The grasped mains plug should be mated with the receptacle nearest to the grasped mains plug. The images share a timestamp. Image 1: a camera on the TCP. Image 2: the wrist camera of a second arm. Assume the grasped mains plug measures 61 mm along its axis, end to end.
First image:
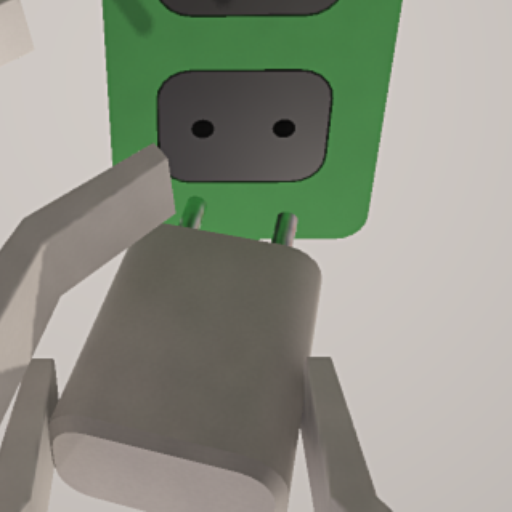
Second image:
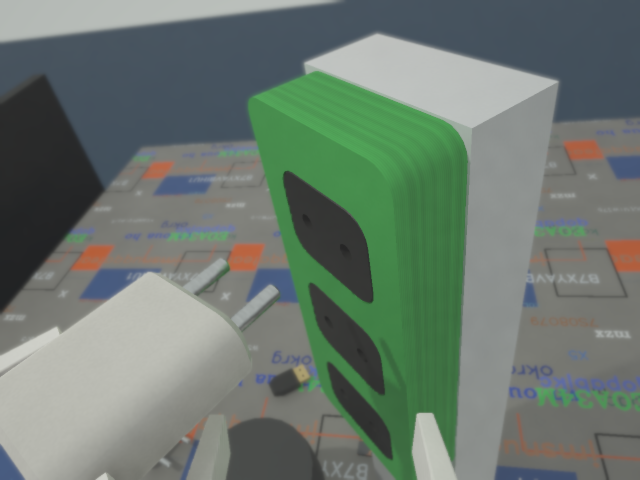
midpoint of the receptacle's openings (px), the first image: (243, 128)
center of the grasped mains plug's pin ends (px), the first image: (242, 210)
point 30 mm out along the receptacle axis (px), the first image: (254, 214)
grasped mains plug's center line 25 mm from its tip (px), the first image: (215, 300)
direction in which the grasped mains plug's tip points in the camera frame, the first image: [0.26, -0.52, 0.81]
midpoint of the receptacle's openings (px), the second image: (325, 236)
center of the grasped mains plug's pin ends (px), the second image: (249, 276)
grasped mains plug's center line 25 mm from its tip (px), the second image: (172, 340)
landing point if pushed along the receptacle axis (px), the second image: (328, 232)
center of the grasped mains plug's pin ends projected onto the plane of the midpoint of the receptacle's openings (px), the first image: (234, 138)
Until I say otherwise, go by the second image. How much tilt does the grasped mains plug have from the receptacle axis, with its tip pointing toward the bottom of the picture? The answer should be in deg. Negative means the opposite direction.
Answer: -10
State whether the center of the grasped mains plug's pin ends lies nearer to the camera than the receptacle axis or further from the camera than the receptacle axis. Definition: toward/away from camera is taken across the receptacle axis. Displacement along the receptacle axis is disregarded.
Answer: nearer
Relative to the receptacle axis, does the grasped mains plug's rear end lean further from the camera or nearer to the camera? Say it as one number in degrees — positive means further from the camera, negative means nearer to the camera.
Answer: -12
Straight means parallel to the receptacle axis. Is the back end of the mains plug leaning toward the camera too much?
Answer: Yes
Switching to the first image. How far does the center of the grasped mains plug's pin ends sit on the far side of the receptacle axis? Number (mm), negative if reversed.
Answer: 3
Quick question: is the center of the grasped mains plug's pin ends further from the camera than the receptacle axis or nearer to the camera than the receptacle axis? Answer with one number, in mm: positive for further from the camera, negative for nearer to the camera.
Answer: 3
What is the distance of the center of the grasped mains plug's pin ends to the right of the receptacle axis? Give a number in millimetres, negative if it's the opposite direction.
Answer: -2
